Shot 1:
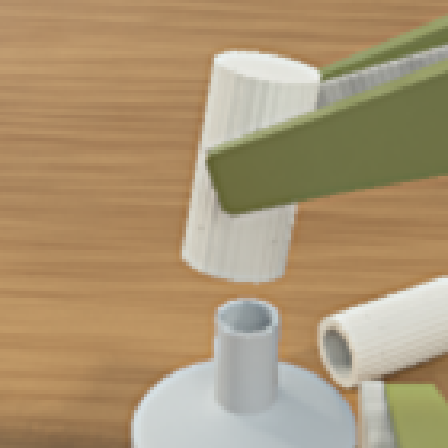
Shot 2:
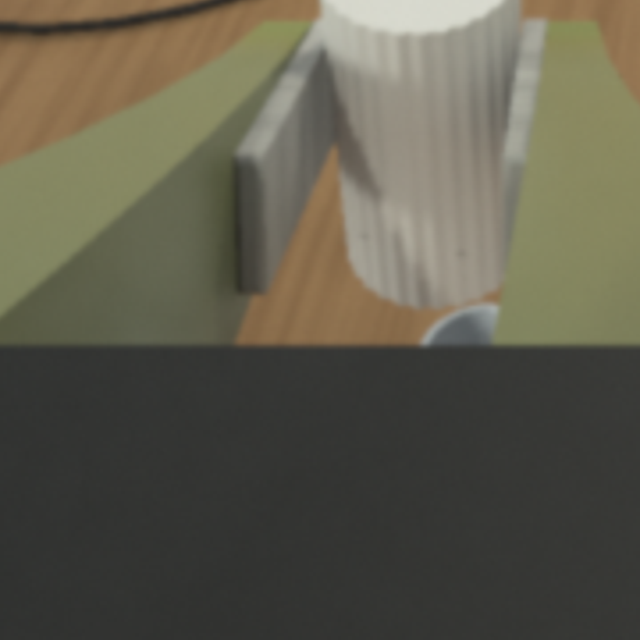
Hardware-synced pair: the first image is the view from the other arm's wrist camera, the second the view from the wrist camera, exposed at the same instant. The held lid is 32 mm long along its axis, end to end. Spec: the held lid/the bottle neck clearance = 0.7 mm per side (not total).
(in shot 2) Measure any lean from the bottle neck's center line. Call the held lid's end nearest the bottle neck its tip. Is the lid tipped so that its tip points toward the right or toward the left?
Its tip points toward the left.
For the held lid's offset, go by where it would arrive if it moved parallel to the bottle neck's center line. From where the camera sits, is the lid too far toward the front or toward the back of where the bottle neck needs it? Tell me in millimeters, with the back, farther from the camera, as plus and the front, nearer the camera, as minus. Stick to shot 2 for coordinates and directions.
+2.4 mm
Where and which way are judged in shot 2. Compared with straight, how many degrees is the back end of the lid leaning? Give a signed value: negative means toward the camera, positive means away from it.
-12°
